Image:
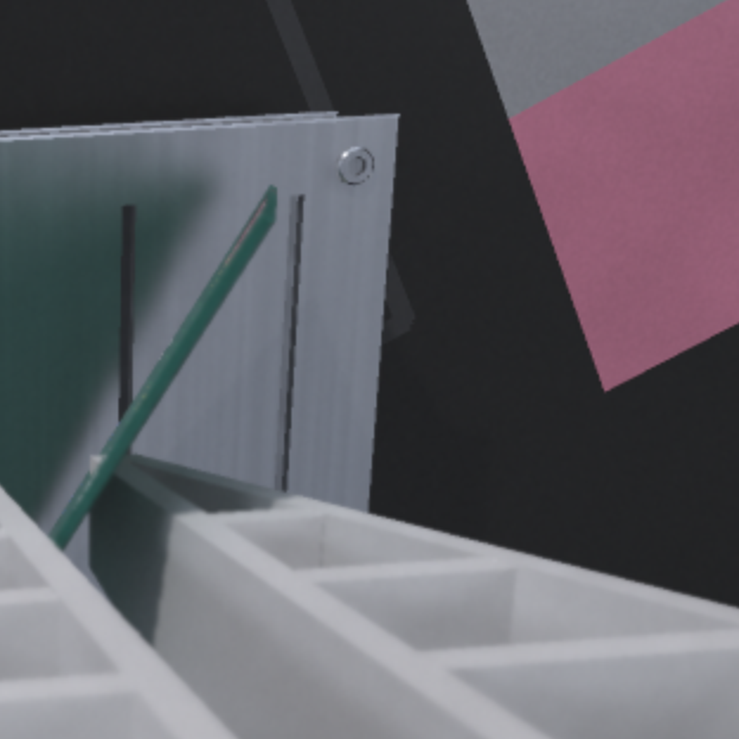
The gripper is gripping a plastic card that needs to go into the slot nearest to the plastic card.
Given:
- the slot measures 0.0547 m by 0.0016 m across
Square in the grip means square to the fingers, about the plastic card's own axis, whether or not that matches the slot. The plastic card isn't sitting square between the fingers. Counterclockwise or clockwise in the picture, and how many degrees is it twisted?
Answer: Clockwise, 32°
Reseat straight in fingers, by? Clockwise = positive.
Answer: -32°
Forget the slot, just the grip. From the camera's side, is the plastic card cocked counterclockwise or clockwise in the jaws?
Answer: clockwise
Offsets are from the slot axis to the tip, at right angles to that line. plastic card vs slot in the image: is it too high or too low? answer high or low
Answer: high
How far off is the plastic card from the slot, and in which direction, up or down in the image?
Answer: 6 mm up
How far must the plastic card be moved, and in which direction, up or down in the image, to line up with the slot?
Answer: 6 mm down
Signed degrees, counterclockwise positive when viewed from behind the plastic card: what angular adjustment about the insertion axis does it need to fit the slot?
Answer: +31
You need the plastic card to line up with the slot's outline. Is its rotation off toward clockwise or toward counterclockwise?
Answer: It's off toward clockwise.
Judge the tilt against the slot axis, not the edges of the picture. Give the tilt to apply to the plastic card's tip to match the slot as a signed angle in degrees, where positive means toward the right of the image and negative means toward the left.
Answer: -20°
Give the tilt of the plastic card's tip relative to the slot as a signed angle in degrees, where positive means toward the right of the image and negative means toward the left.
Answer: +20°
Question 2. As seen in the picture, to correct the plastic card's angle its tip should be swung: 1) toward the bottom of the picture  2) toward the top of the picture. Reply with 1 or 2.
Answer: 2
